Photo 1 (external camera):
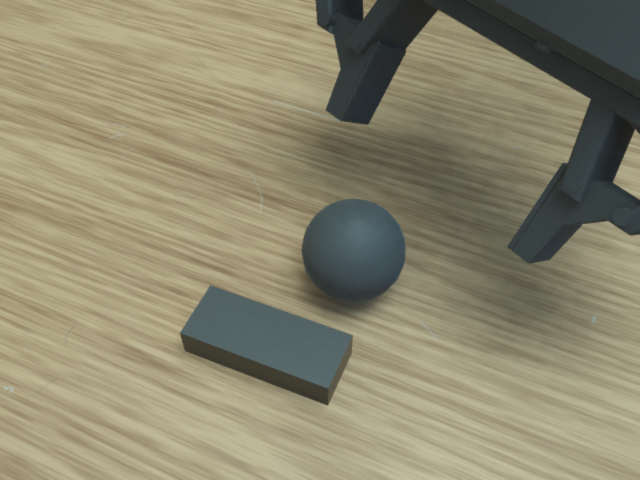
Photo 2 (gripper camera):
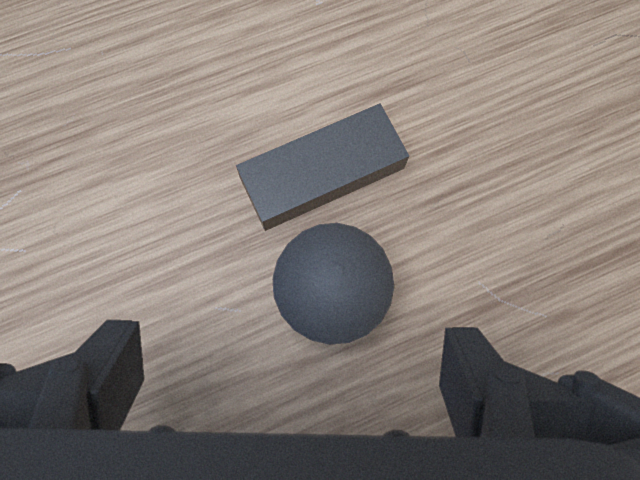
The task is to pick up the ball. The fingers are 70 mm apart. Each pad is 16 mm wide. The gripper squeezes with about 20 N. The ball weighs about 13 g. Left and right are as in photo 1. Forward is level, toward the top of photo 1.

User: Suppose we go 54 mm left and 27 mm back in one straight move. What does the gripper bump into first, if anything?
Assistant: Nothing
